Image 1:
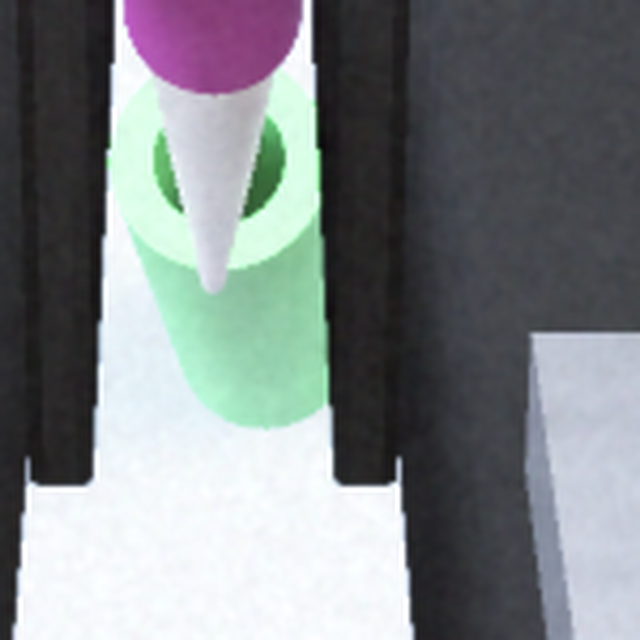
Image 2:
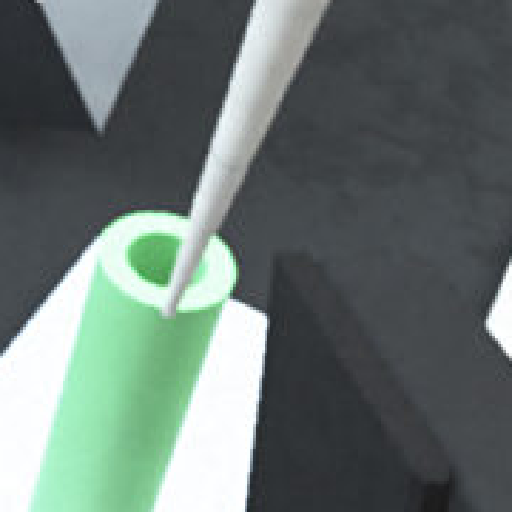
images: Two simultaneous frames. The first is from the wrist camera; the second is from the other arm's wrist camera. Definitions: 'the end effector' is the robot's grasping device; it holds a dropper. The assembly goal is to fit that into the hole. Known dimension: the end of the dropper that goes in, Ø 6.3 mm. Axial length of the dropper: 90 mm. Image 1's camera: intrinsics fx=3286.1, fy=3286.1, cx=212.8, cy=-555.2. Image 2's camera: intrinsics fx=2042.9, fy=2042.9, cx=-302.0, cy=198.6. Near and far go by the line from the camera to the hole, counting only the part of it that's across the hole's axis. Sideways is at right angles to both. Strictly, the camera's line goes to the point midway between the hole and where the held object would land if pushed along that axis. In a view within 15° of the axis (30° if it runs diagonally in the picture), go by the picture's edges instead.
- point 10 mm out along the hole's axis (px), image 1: [207, 111]
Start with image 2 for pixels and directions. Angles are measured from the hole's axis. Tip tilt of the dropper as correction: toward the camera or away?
As correction, the tip should be tilted 3° away from the camera.
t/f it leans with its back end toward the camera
false
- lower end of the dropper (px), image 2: [168, 312]
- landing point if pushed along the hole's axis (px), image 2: [168, 314]
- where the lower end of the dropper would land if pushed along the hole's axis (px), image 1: [213, 282]
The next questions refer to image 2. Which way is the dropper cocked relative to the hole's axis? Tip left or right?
left
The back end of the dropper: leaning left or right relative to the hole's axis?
right
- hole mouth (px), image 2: [166, 260]
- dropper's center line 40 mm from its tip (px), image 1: [213, 53]
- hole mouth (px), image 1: [219, 158]
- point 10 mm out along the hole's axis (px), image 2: [192, 177]
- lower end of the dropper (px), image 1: [213, 281]
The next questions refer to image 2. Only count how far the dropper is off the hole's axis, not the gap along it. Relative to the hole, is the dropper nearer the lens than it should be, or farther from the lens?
Nearer
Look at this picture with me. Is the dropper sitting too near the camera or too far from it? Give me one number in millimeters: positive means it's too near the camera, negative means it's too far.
+6.6 mm
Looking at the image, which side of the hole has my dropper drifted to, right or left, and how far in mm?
Right, 1.5 mm
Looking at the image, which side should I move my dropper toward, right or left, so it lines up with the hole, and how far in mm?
Left, 1.5 mm
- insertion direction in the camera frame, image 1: [0.06, 0.44, 0.90]
